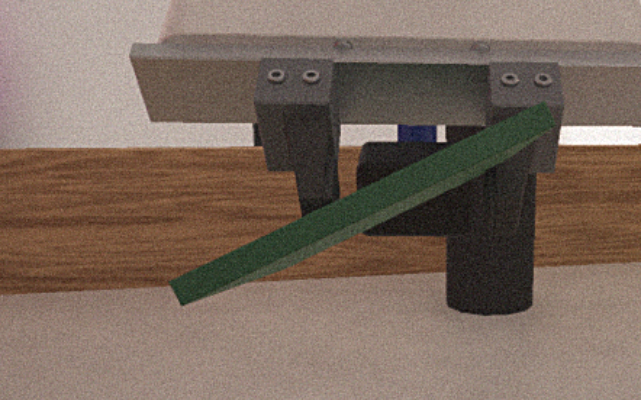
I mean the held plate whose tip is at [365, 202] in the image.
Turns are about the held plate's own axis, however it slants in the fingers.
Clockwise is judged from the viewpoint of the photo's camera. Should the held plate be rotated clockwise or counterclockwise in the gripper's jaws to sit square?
clockwise

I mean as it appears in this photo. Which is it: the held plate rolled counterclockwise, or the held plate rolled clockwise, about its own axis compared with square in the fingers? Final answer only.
counterclockwise
